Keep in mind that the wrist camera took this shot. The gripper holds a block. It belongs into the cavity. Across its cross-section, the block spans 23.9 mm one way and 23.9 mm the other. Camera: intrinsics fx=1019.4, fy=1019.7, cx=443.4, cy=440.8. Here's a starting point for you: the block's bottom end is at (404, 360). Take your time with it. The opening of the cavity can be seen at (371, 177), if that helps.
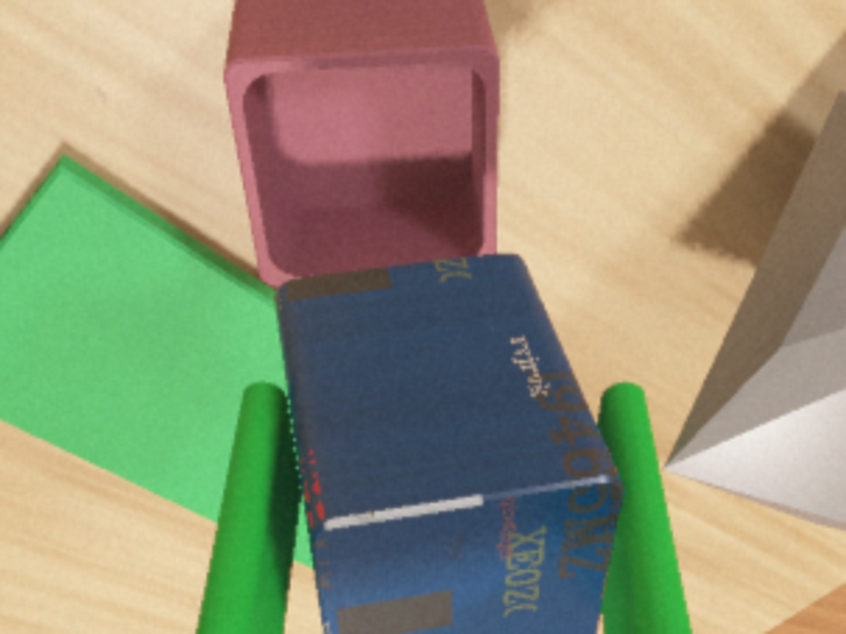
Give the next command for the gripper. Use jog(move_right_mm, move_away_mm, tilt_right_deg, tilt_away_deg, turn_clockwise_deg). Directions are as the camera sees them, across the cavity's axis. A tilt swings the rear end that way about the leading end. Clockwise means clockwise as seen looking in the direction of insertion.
jog(-2.2, -2.7, -7, 0, -1)
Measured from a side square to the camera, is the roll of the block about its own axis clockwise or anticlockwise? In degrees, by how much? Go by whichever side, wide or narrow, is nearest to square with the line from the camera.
9.8° clockwise
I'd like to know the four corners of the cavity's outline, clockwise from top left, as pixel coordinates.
(236, 74), (486, 60), (484, 264), (272, 278)
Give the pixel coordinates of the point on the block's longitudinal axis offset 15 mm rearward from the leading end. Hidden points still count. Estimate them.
(434, 468)
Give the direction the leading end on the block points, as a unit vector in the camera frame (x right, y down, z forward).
[-0.20, -0.70, 0.68]
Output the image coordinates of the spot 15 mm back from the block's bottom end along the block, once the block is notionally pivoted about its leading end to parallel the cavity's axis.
(414, 470)
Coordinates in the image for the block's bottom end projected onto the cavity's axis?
(381, 341)
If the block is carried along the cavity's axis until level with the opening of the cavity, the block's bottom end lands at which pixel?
(390, 195)
